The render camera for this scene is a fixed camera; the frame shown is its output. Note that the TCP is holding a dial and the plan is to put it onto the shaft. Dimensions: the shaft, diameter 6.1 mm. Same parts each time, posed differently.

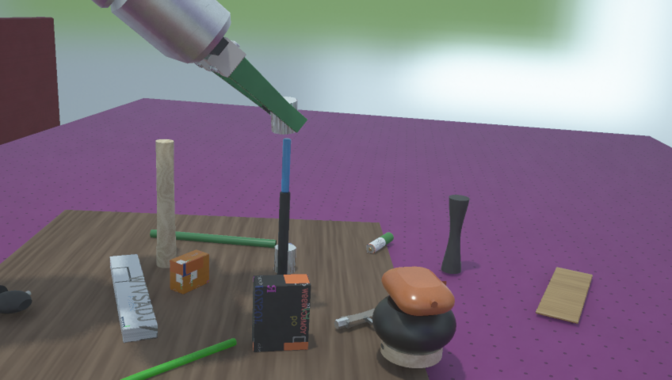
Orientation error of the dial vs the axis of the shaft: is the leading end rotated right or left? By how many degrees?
4° right
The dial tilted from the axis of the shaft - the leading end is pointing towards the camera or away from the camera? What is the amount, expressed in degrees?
8° away
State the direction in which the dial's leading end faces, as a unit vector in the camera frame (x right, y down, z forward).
[0.00, 0.91, 0.41]

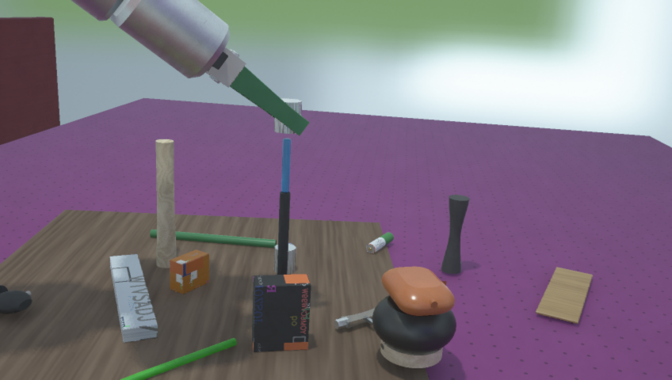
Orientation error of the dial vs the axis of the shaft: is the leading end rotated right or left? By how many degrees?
0°
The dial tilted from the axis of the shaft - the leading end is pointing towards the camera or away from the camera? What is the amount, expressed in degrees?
0°
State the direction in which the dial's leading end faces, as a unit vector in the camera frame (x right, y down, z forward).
[-0.06, 0.96, 0.27]

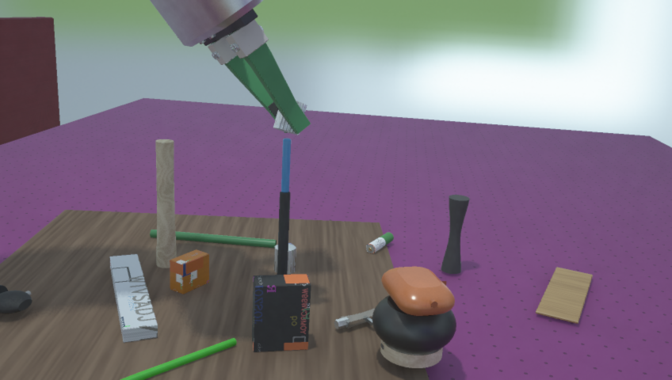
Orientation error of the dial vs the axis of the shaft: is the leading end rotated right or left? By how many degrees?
13° left
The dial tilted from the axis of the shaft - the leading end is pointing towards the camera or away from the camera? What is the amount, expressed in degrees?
15° towards
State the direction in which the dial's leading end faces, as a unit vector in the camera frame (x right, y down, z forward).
[-0.27, 0.96, -0.01]

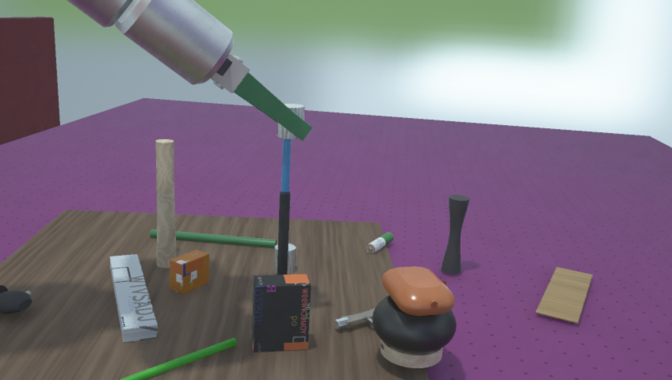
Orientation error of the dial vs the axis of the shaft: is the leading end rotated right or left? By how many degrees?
0°
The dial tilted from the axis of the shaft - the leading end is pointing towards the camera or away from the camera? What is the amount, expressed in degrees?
0°
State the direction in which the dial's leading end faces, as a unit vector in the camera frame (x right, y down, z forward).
[-0.05, 0.96, 0.28]
